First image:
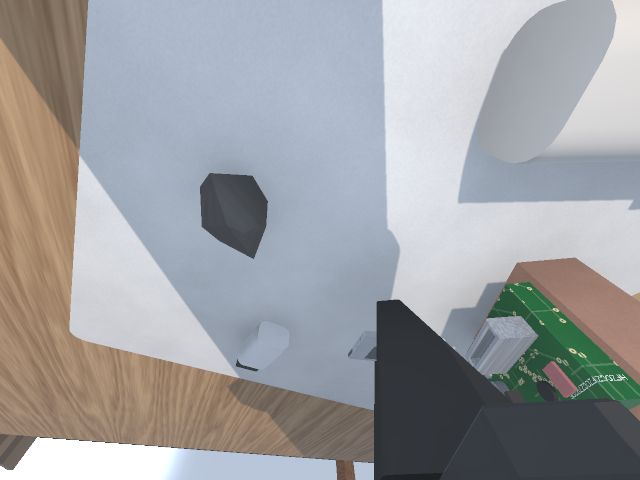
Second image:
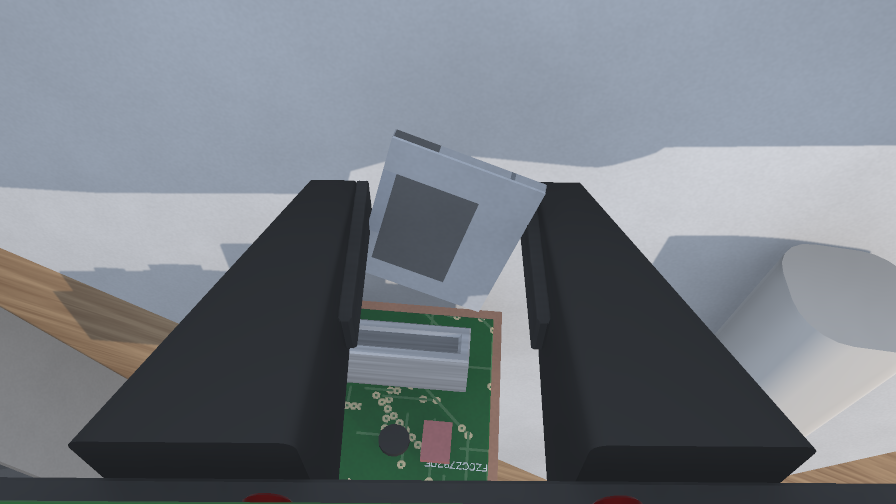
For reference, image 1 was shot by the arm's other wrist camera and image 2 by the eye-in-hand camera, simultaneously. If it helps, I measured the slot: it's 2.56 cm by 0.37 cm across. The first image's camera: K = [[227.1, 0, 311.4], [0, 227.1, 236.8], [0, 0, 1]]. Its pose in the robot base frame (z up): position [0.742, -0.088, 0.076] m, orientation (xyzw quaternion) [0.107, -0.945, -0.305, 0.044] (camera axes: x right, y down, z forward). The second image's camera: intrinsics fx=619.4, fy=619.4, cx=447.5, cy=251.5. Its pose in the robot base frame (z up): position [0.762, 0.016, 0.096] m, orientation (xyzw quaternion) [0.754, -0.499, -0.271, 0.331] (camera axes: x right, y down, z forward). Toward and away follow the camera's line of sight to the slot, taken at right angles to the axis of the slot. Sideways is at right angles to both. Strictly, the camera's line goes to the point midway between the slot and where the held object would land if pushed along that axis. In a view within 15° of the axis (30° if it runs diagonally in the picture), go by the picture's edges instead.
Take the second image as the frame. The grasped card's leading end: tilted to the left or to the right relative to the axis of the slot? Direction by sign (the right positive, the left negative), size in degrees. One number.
-14.5
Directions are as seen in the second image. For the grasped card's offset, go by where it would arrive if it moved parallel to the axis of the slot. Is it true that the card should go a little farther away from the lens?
Yes
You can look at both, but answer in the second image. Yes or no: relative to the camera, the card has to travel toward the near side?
No
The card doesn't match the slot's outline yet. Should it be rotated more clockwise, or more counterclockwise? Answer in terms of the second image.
It should be rotated more counterclockwise.
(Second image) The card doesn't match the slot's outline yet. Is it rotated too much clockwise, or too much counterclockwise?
It's rotated too much clockwise.
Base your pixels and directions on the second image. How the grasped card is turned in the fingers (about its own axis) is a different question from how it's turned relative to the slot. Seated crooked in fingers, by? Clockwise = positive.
+12.0°
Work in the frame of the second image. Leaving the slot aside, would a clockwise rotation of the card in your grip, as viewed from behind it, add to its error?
Yes
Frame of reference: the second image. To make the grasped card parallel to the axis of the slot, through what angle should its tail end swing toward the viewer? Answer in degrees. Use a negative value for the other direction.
0.0
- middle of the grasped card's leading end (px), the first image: [430, 353]
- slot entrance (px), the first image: [480, 348]
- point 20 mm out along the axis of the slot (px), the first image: [433, 351]
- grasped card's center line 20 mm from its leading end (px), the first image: [383, 348]
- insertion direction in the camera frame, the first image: [0.99, -0.10, -0.05]
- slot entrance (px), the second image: [399, 338]
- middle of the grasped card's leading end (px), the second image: [418, 287]
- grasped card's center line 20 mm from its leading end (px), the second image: [448, 214]
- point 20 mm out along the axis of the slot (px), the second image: [396, 283]
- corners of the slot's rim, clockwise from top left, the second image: [342, 326], [458, 336], [457, 350], [339, 341]
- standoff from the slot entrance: 23 mm
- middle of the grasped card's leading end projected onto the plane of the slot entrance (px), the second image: [419, 351]
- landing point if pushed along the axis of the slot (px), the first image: [487, 349]
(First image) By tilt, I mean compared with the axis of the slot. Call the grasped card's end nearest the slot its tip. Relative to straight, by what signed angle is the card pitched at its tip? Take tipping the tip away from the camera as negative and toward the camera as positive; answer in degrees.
-12.1°
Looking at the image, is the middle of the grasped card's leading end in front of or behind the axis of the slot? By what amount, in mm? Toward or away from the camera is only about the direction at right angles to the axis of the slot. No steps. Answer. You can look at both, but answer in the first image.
5 mm in front
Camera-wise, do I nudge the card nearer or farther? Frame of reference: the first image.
farther
